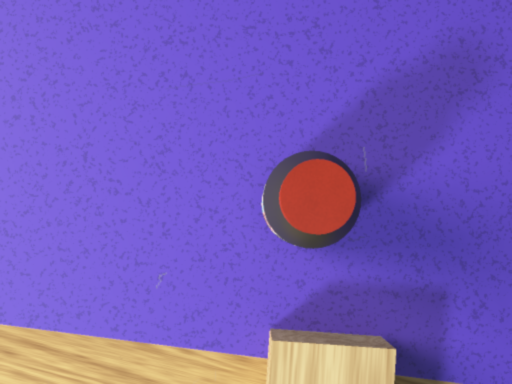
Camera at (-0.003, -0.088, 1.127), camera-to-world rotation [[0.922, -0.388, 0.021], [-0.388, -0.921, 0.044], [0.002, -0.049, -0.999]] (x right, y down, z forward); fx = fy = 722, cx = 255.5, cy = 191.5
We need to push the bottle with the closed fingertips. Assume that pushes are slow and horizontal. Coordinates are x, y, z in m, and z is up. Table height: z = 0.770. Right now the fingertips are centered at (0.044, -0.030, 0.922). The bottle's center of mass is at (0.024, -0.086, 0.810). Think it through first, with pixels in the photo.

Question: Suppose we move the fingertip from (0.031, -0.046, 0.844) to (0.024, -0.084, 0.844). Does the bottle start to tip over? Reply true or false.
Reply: Center of mass: (308, 201)
Path: (291, 97) to (312, 192)
The push is 0.074 m up, and the edge of the base is 0.020 m past the center of mass.
Tipping takes table friction over about 0.3, and most tables have more.
Answer: true
